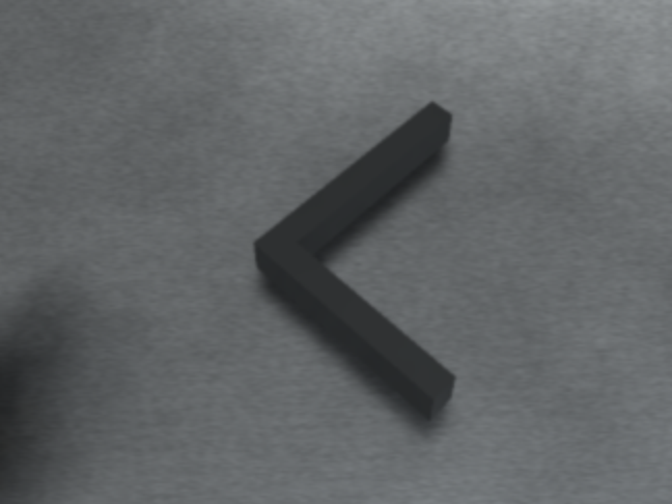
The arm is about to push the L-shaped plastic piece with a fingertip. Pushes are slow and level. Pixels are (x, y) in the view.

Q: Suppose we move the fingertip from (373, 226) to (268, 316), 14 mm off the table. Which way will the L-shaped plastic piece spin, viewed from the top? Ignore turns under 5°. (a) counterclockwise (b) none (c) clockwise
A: b
